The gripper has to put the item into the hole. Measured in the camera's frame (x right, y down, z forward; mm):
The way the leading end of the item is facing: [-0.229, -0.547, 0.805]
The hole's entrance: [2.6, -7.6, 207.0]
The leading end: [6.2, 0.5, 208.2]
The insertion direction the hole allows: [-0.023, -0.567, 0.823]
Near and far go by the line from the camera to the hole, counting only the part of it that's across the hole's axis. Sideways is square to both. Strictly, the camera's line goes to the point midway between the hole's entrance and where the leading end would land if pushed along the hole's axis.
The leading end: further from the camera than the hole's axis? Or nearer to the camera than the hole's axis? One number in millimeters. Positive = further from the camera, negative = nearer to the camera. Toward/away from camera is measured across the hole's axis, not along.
8

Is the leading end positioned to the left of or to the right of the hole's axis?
Right

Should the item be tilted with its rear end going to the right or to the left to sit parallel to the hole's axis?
Left
